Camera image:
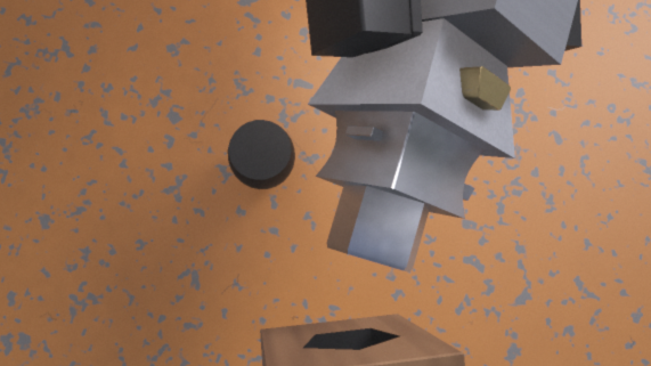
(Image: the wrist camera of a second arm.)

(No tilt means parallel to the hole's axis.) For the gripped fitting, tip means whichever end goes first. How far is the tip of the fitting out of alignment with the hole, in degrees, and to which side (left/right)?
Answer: 21 degrees, left
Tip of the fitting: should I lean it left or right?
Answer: Right.
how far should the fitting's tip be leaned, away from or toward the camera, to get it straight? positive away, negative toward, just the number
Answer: +4°
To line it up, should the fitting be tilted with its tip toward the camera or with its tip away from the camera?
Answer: Tilt it 4° with its tip away from the camera.
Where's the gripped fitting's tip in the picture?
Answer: [370, 260]
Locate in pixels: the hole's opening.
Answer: [349, 338]
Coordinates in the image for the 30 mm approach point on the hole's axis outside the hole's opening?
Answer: [336, 169]
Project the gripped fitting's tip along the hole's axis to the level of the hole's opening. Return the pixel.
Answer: [376, 335]
